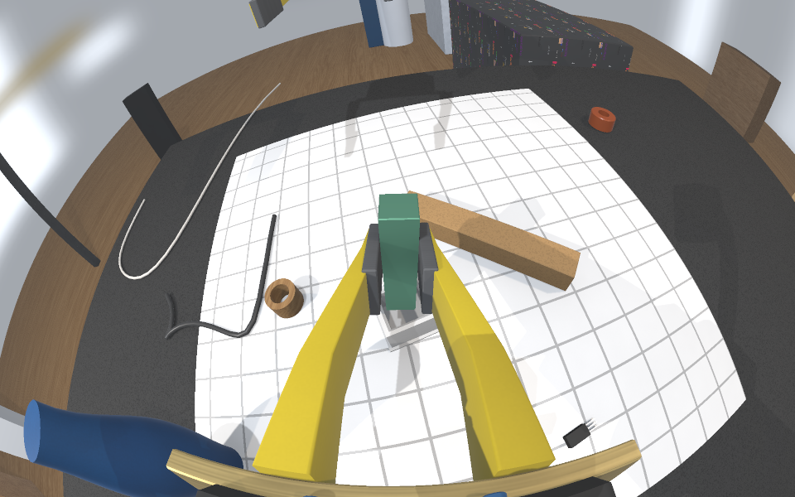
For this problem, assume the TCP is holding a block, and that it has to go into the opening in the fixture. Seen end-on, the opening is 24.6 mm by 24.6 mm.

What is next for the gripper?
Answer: Tilt the block's upper end 8° left and 4° towards the camera, pivoting on its tip. Turn it 20° counterclockwise, as seen from its upper end. Then guide it straight in.
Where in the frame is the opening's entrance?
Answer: (402, 302)
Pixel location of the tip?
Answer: (400, 298)
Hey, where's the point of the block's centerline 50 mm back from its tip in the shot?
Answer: (399, 240)
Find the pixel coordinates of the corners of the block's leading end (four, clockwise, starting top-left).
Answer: (387, 287), (413, 286), (414, 309), (387, 309)
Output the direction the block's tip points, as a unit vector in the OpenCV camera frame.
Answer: [0.02, 0.67, 0.75]
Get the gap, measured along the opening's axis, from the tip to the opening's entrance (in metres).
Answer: 0.0020 m
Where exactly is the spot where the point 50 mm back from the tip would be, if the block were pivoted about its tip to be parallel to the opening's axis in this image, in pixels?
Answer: (386, 250)
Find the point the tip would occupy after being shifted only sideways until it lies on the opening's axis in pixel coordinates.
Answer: (402, 301)
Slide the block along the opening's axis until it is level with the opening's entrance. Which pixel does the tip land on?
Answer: (401, 299)
